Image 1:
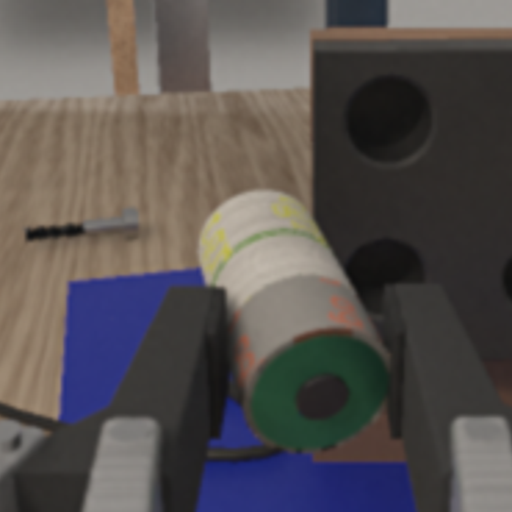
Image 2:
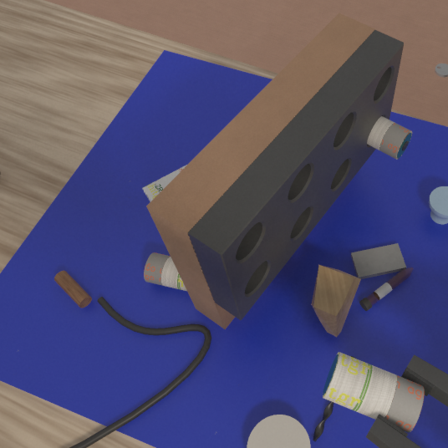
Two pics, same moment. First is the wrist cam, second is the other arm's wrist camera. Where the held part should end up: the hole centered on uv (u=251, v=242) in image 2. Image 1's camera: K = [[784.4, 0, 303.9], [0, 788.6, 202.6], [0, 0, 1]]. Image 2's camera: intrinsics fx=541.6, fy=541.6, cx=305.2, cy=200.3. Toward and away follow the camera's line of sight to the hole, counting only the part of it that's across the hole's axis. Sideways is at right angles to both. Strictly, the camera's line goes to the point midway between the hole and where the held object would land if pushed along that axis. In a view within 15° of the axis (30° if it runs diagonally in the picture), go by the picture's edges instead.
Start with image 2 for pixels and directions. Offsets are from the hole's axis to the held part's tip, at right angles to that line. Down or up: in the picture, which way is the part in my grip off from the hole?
down
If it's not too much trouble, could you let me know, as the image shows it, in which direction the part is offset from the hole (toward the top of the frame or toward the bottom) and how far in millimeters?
Toward the bottom of the frame, 38 mm
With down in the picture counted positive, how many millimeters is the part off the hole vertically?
38 mm
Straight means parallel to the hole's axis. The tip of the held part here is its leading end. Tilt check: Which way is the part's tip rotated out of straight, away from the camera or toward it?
The tip is rotated 12.9° toward the camera.
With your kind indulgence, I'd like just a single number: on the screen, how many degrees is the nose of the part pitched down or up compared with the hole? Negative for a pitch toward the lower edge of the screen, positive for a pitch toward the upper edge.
-11.6°
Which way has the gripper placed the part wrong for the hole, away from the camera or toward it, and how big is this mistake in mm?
Toward the camera, 3 mm.
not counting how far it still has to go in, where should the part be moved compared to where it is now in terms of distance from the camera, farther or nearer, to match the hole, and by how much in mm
farther, 3 mm
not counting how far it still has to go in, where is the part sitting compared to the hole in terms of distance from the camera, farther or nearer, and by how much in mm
nearer, 3 mm
